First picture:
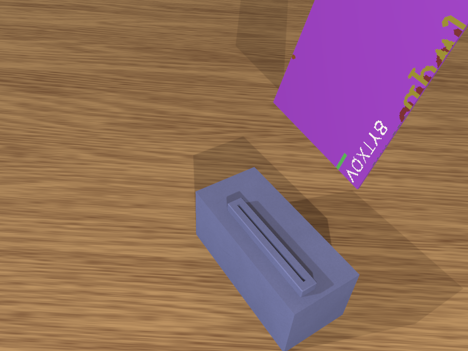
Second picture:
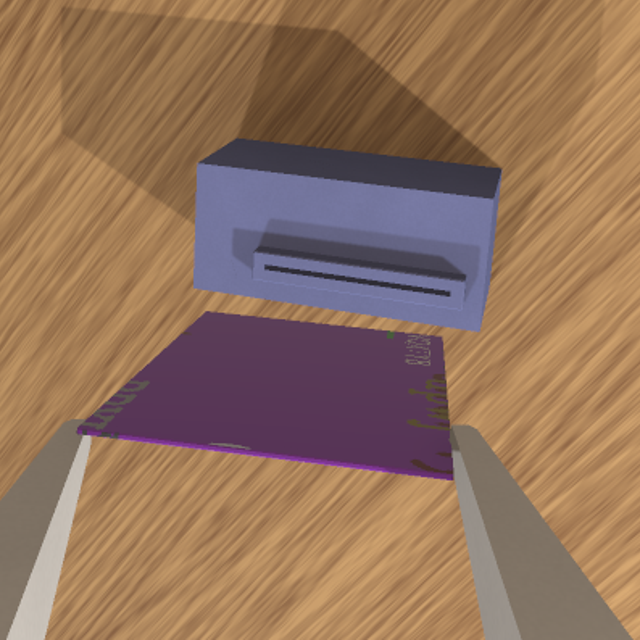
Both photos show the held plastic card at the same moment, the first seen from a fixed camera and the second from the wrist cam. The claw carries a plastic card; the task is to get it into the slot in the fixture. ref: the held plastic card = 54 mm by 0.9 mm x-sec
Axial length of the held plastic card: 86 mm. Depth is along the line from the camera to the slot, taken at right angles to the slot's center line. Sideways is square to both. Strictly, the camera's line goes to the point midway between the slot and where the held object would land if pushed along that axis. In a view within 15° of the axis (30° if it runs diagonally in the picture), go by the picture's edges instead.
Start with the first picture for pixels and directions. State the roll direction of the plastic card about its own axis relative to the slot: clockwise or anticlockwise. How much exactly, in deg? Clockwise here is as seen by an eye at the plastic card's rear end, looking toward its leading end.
anticlockwise, 0.6°
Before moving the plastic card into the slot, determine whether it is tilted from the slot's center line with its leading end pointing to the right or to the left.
left
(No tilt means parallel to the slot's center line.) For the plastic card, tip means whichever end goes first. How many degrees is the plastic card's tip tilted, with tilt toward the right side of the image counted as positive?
-12.5°
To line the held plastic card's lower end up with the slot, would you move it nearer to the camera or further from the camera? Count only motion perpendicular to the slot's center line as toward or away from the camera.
nearer
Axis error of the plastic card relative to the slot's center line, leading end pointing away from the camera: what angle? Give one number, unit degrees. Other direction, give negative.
-3.1
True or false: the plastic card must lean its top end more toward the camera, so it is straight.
True
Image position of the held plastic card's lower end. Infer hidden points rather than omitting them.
(312, 142)
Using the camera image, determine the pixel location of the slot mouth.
(269, 239)
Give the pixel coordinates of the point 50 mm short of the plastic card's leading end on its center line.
(371, 29)
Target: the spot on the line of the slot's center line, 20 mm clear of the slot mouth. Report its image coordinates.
(273, 212)
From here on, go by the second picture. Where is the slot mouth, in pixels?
(355, 280)
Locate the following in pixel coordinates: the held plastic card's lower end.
(322, 325)
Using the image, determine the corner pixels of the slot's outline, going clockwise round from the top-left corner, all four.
(266, 264), (448, 291), (447, 296), (266, 270)
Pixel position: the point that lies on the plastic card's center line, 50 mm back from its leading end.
(294, 385)
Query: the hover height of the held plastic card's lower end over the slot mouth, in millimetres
60.0 mm
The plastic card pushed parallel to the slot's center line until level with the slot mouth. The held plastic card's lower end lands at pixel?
(372, 245)
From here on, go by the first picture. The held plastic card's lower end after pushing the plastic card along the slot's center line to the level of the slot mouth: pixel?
(291, 236)
